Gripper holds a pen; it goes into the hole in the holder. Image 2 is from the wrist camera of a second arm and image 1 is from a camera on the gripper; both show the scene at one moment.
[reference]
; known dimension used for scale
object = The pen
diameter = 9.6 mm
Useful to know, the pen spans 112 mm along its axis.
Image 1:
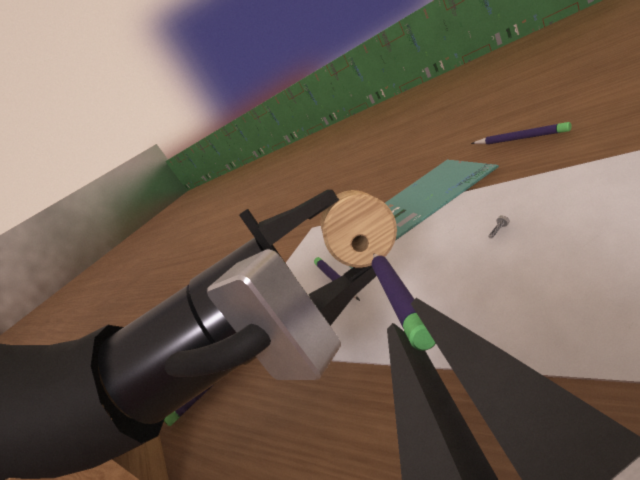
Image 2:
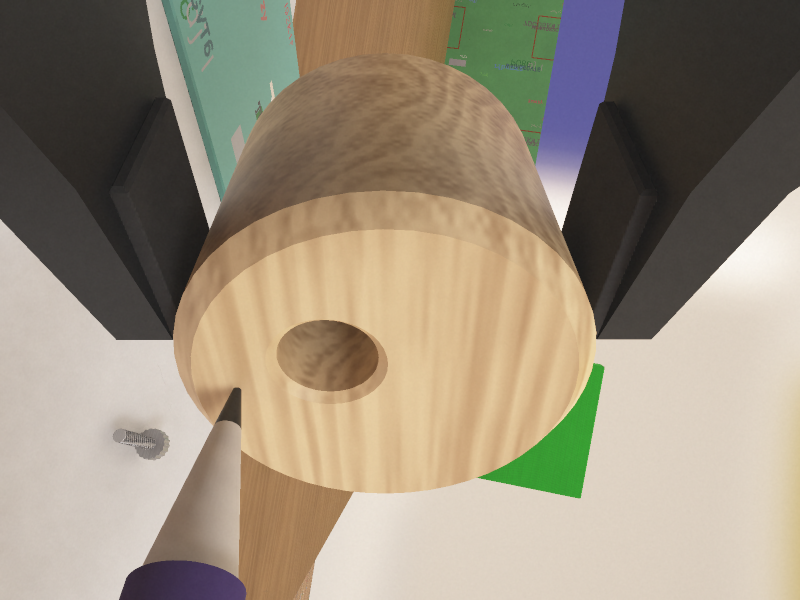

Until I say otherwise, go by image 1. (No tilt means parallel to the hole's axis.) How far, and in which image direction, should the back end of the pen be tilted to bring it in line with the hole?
2° to the right

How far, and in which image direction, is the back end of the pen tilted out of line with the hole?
2° to the left

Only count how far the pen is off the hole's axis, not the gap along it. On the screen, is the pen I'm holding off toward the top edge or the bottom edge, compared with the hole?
bottom

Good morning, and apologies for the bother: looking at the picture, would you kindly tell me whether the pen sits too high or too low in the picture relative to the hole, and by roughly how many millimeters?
Too low, by 6.4 mm

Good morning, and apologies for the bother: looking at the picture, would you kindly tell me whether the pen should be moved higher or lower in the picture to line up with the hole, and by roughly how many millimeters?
Higher, by 6.4 mm

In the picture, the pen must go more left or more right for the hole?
More left

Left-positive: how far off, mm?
-8.8 mm
